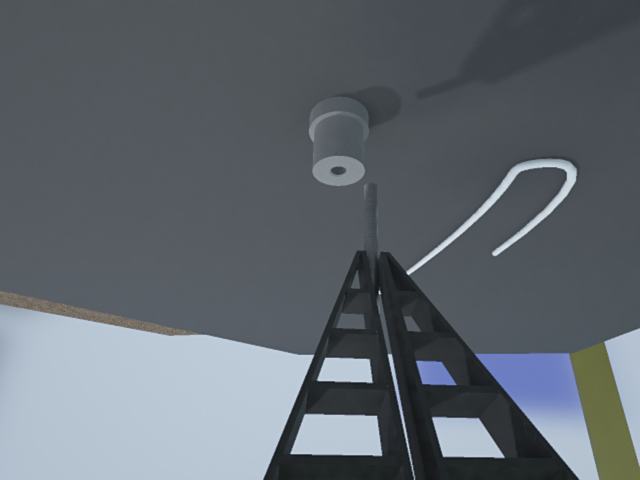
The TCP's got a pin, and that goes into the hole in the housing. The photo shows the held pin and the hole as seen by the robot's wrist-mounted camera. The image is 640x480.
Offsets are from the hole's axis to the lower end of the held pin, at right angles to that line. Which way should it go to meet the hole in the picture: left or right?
Left

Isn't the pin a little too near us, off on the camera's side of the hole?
Yes

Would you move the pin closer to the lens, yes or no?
No

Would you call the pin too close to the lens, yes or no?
Yes
